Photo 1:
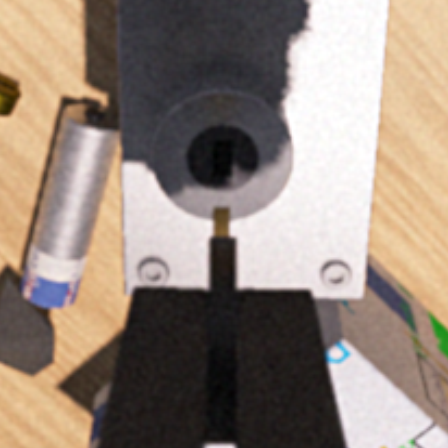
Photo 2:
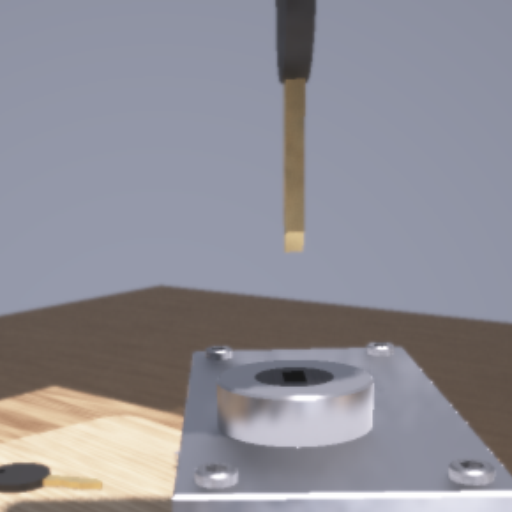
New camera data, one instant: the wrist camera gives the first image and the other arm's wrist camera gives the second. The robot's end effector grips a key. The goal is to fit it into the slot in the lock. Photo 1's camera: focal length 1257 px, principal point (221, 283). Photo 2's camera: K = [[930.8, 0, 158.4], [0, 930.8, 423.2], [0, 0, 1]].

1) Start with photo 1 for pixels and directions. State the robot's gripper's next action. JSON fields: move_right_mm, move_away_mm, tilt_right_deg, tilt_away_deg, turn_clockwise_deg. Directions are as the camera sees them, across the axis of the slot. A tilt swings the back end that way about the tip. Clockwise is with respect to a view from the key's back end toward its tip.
{"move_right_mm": 0.2, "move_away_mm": -0.3, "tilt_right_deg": 0, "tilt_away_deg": 0, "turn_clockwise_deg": 0}

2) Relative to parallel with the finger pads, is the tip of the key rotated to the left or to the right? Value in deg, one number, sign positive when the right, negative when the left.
0
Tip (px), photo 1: (221, 212)
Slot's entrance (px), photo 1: (222, 158)
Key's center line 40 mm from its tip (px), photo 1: (221, 356)
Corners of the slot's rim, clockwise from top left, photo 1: (212, 139), (233, 139), (232, 177), (212, 177)
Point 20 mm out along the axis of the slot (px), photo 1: (222, 212)
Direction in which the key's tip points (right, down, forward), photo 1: [0.00, -0.49, 0.87]
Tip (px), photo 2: (293, 251)
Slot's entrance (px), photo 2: (294, 376)
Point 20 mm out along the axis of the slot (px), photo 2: (294, 244)
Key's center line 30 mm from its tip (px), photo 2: (294, 30)
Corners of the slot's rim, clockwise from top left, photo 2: (281, 371), (303, 371), (307, 382), (284, 382)
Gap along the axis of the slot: 19.1 mm
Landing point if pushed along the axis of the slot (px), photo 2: (292, 377)
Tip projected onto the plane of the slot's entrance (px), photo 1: (221, 160)
